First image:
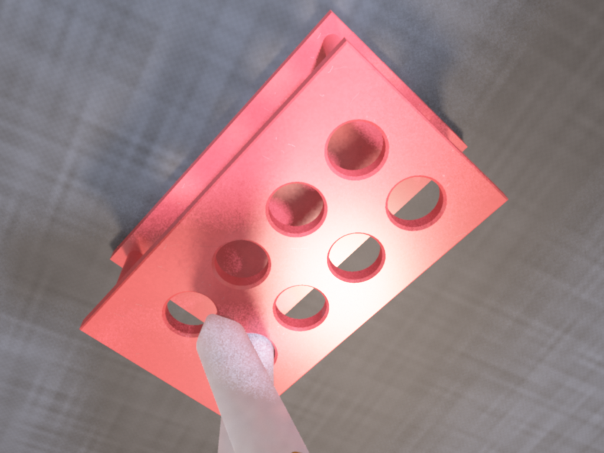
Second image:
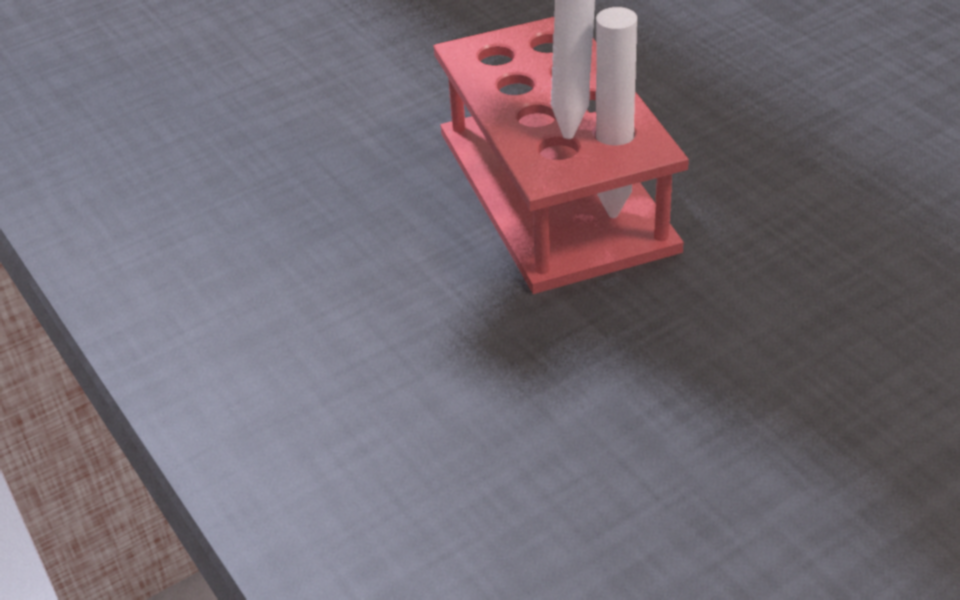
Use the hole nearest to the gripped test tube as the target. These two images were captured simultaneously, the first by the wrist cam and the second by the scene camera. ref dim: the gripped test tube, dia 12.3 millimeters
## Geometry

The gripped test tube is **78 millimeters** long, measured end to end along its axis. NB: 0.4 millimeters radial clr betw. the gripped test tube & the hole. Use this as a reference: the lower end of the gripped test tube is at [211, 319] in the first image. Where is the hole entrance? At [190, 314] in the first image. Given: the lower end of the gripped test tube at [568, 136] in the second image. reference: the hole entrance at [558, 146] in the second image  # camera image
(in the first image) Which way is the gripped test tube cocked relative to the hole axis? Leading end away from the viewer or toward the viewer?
away
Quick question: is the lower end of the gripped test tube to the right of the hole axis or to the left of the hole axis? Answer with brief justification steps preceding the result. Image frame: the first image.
Leading end at [211, 319], hole at [190, 314]
Gap along the axis ≈ 0.6 mm
Pushed straight in, it lands at [211, 317]
Its miss has a component of 21.2 px to the right
Scale that way ≈ 3.98 px/mm
Offset = 21.2 / 3.98 = 5.3 mm
=> right
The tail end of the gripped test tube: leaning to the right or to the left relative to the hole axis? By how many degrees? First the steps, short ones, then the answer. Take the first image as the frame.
Leading end at [211, 319]
30 mm back along its center line: [243, 389]
If it were straight, that would be at [199, 404]
The difference has a component of 40.0 px to the right
At about 4.74 px/mm, that's 40.0 / 4.74 = 8.4 mm
Its tail end leans asin(8.4 / 30) = 16° that way, so its leading end points to the left
=> 16° right
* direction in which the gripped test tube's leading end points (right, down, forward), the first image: [-0.35, -0.38, 0.86]
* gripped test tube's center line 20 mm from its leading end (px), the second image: [571, 77]
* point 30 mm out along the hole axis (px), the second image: [557, 67]
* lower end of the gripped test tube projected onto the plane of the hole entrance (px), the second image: [568, 138]
